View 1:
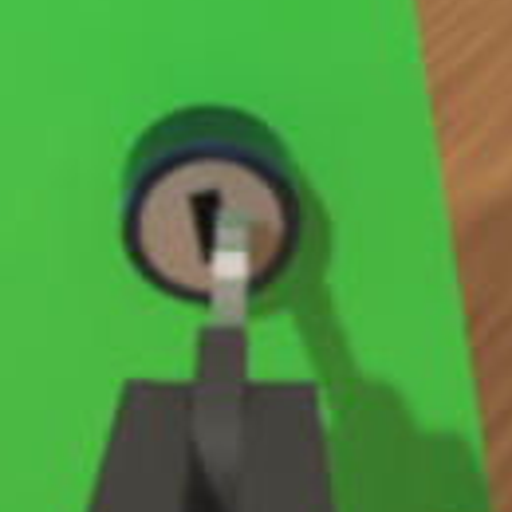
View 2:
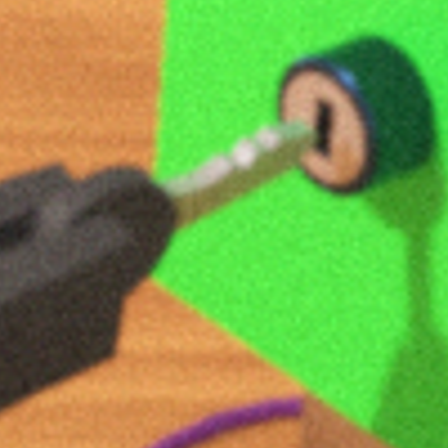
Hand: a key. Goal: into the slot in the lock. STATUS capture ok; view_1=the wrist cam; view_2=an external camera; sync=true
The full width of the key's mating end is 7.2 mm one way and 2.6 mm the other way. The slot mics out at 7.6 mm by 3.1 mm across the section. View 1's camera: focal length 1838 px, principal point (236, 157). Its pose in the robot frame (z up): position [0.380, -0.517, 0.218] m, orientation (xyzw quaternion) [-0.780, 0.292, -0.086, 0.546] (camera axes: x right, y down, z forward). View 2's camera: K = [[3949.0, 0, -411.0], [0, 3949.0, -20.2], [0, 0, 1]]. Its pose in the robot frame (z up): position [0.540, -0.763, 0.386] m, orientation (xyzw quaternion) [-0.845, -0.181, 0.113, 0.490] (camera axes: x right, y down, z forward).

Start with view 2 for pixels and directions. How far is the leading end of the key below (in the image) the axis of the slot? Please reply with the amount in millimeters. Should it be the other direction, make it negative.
-0.4
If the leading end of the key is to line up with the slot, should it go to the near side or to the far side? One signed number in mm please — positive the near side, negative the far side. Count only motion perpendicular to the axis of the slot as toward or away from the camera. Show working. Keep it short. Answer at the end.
View 2: tip at (307, 131), slot at (323, 128)
View 1: tip at (233, 218), slot at (211, 226)
Let g be the gap along the axis, d the offset away from view 2's camera, and s the offset downward in view 2
s ≈ -0.4 mm
In view 2 it looks 1.7 mm out along the axis: 0.79 g + 0.61 d = 1.7
In view 1 it looks 2.1 mm across the axis (right is positive): -0.65 d + 0.76 s = 2.1
Solving: g = 5.0 mm, d = -3.7 mm
=> -3.7
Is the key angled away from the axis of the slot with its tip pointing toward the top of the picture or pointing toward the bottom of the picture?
up
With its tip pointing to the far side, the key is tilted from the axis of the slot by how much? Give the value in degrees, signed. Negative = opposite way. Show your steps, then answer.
If it were straight, the key would be seen about 53° from end-on
It's seen about 66° from end-on
Its back end leans 66 - 53 = 13° to the far side, so its tip points to the near side
=> -13
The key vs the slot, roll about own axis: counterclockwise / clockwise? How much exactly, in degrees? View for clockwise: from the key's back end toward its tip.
clockwise, 10 deg
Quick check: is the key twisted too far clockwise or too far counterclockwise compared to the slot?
clockwise
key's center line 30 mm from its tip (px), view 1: (221, 460)
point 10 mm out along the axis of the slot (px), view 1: (213, 274)
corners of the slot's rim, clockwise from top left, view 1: (186, 193), (219, 187), (234, 259), (202, 265)
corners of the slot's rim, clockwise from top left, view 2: (316, 94), (335, 106), (330, 162), (311, 150)
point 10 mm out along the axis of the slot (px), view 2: (257, 155)
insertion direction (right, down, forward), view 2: [0.83, -0.28, 0.47]
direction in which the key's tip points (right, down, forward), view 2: [0.86, -0.43, 0.27]
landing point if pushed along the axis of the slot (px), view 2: (340, 117)
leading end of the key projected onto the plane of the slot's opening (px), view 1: (231, 195)
